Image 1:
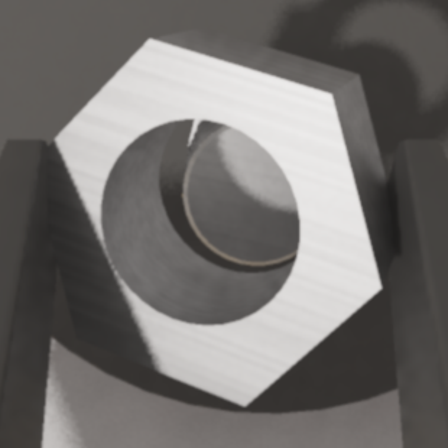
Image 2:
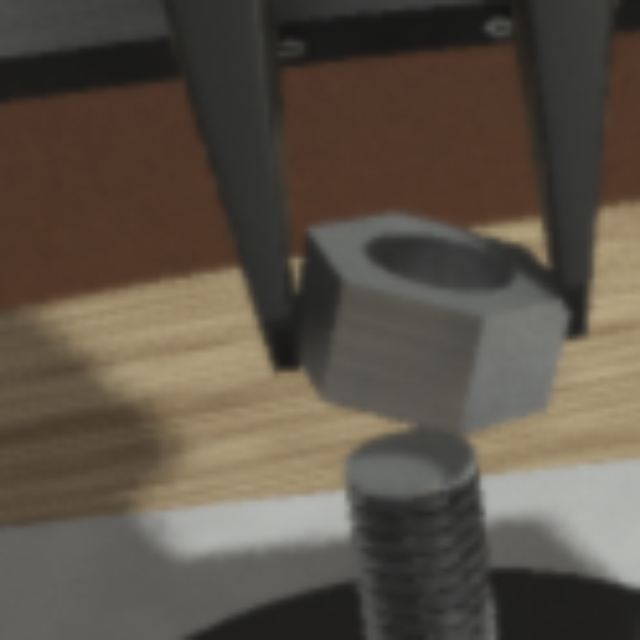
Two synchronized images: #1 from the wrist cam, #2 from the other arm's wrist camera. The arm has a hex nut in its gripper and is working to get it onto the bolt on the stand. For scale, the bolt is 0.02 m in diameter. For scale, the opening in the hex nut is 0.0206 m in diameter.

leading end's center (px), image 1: (243, 184)
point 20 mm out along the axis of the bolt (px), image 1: (264, 232)
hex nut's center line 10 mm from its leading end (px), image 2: (429, 310)

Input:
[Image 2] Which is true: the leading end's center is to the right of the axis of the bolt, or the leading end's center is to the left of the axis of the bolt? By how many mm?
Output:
2.1 mm right

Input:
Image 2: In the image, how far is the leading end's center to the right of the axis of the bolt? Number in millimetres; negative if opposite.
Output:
2.1
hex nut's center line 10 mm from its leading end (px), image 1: (218, 205)
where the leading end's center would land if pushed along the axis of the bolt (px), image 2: (425, 469)

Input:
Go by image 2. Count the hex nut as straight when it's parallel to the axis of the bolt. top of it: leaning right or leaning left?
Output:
right
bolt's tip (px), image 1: (257, 192)

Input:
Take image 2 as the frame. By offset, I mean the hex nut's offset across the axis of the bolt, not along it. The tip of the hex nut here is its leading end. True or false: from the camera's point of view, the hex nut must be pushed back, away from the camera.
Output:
True
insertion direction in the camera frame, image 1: [0.01, -0.06, 1.00]
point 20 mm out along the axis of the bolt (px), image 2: (394, 328)
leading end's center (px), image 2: (415, 377)
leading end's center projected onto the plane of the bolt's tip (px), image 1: (241, 162)
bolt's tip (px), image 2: (409, 458)
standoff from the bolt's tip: 14.1 mm
